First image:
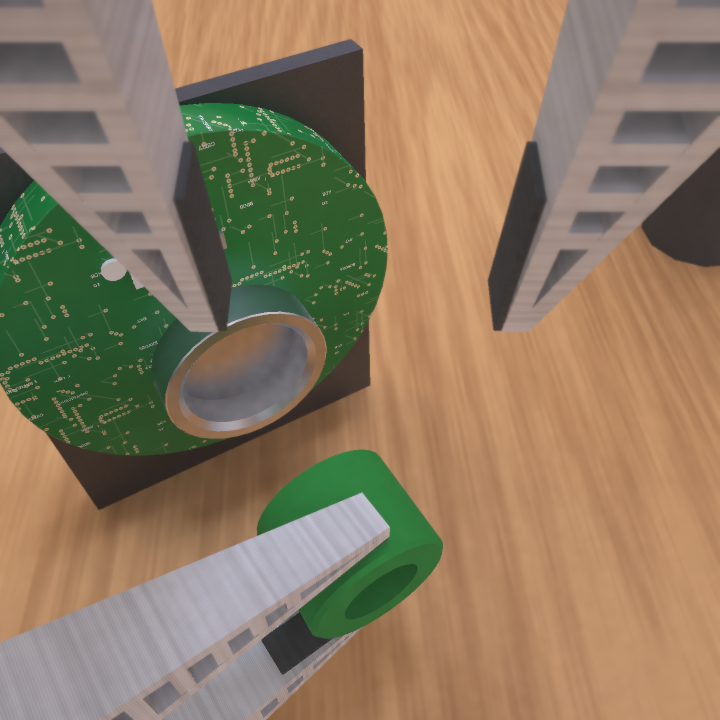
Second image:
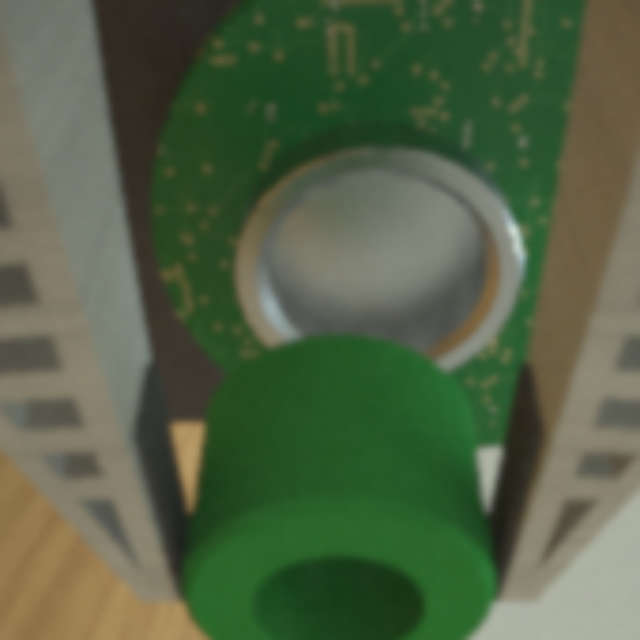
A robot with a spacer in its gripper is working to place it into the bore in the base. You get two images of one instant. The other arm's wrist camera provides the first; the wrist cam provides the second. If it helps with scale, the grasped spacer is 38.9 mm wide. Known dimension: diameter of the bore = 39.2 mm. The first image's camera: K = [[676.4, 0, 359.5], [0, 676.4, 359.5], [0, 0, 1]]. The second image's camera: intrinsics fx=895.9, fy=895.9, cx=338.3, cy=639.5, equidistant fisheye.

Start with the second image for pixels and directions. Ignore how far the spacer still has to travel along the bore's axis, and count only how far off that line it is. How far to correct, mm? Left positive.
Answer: -8 mm
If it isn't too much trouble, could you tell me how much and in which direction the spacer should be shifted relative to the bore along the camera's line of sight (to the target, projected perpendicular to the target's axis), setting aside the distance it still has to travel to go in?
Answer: 1 mm toward the camera
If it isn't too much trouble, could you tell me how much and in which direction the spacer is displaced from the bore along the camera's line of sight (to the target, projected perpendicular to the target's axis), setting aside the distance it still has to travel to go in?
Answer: 1 mm away from the camera
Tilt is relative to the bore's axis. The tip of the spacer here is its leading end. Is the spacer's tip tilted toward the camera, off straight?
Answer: Yes.
